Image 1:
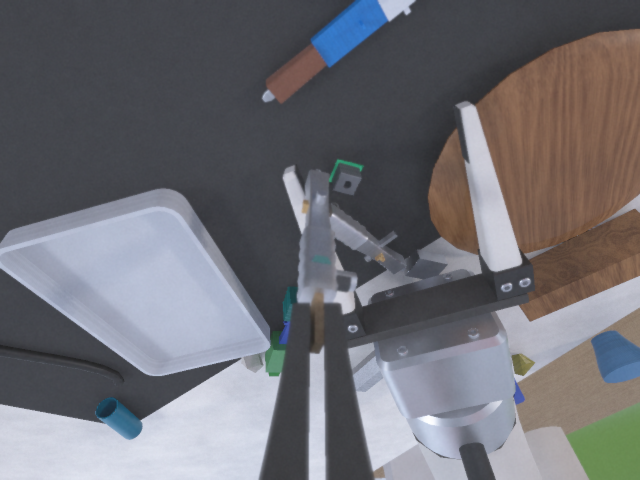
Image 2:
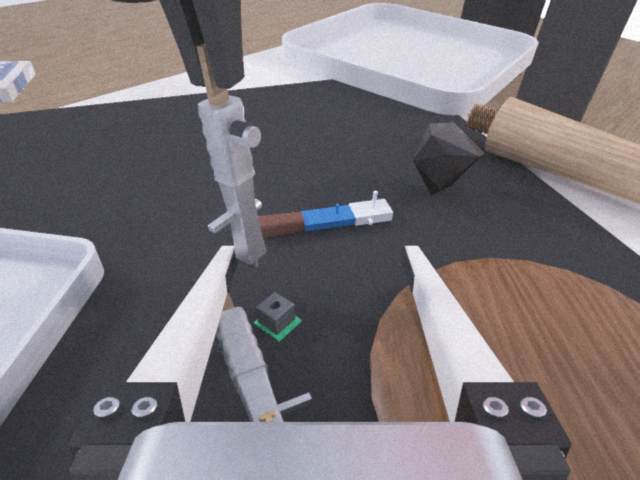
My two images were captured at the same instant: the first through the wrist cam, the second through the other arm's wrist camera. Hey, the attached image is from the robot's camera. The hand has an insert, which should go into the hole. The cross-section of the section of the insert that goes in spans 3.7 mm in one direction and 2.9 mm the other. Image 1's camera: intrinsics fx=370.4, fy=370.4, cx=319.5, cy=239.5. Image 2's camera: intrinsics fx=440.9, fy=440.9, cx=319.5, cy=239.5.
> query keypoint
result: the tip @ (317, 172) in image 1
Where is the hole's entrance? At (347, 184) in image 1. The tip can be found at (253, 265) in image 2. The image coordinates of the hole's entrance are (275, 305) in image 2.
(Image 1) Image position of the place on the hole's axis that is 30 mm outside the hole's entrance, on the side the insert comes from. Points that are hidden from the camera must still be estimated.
(354, 229)
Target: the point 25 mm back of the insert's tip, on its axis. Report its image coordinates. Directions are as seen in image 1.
(317, 211)
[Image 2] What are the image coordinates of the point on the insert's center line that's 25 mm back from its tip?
(242, 212)
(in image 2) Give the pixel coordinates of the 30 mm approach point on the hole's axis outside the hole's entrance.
(267, 241)
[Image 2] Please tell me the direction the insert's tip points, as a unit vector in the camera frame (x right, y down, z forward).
[0.06, 0.78, 0.62]
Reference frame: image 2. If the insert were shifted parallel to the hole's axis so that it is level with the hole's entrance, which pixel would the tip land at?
(255, 277)
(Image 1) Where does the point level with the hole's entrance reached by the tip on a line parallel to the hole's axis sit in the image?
(316, 164)
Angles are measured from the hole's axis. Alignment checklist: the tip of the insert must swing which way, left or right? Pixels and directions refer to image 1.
left
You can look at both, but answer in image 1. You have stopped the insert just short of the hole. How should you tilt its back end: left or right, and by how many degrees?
Right, 2°
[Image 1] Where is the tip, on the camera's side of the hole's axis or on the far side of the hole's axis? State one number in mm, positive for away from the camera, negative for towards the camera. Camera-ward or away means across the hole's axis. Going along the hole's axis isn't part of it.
-12.3
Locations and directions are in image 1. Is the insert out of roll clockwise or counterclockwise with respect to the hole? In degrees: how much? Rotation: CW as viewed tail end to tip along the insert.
Hard to tell from this view: probably between 9° clockwise and 21° counterclockwise. A closer look or another angle would help.
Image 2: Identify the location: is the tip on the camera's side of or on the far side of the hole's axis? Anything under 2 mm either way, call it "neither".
Far side
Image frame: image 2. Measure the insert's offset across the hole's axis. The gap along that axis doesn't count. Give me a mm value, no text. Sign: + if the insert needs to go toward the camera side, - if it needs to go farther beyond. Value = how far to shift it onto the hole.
16.3
